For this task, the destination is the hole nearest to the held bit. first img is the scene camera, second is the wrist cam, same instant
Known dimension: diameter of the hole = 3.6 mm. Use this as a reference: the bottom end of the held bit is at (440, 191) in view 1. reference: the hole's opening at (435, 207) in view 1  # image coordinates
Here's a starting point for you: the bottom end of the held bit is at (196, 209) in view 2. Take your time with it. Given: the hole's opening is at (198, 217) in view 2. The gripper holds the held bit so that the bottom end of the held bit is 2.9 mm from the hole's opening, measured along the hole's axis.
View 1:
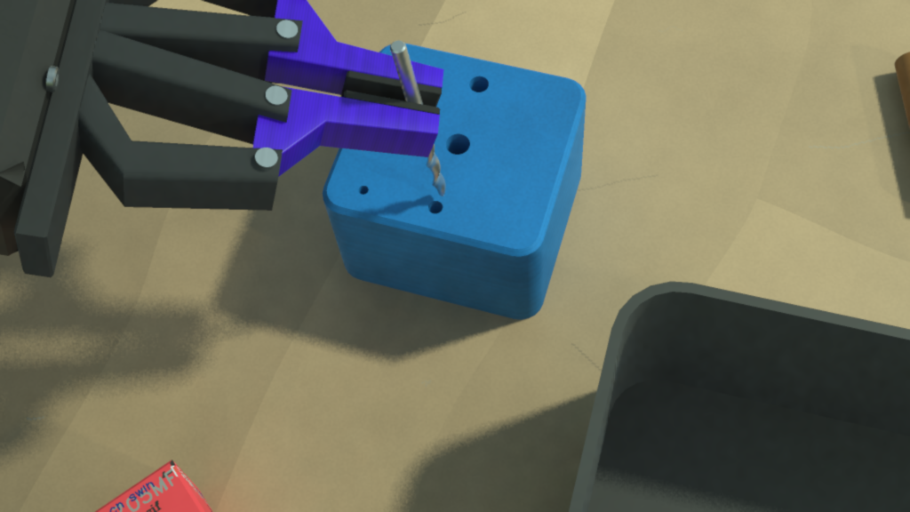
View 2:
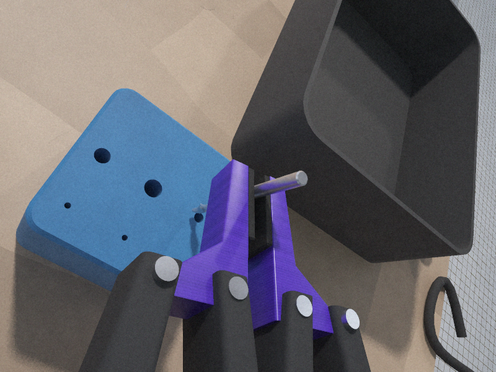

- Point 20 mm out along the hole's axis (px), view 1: (428, 165)
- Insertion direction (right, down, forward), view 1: [0.06, 0.45, 0.89]
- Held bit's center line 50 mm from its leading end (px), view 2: (283, 183)
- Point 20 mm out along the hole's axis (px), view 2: (228, 206)
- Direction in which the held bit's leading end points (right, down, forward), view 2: [-0.52, 0.17, 0.84]
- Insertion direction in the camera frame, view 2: [-0.56, 0.24, 0.79]
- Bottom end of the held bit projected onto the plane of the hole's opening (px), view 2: (192, 211)
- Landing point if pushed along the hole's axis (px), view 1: (441, 197)
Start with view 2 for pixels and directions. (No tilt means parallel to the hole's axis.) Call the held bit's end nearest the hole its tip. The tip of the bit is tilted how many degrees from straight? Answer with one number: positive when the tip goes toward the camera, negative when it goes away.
-4°
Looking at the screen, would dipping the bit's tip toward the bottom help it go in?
Yes
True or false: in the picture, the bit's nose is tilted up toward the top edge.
True
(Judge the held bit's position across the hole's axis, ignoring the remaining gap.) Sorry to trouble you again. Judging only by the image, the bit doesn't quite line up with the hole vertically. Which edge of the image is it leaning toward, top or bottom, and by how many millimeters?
Top, 3 mm
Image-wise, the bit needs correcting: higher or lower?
Lower
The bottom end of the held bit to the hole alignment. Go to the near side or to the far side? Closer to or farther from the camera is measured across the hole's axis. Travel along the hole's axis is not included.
Far side
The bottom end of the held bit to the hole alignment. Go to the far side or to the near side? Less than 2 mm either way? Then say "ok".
ok
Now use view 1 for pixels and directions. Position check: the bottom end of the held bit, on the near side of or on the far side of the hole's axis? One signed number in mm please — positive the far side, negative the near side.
3
